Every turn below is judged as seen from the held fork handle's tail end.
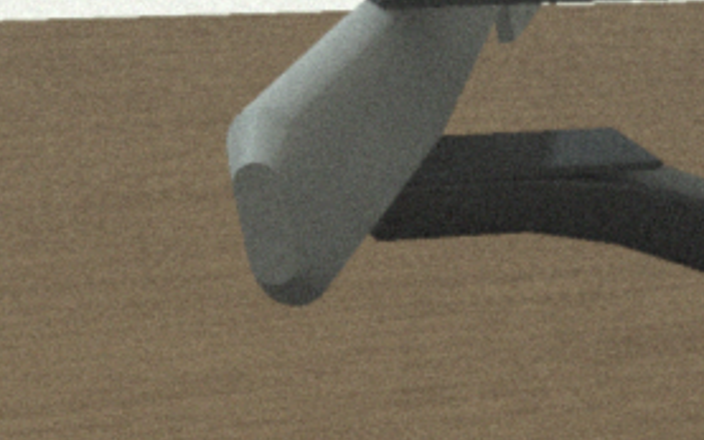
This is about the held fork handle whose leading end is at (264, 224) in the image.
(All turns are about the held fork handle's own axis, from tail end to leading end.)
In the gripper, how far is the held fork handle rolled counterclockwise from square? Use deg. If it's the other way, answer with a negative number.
-15
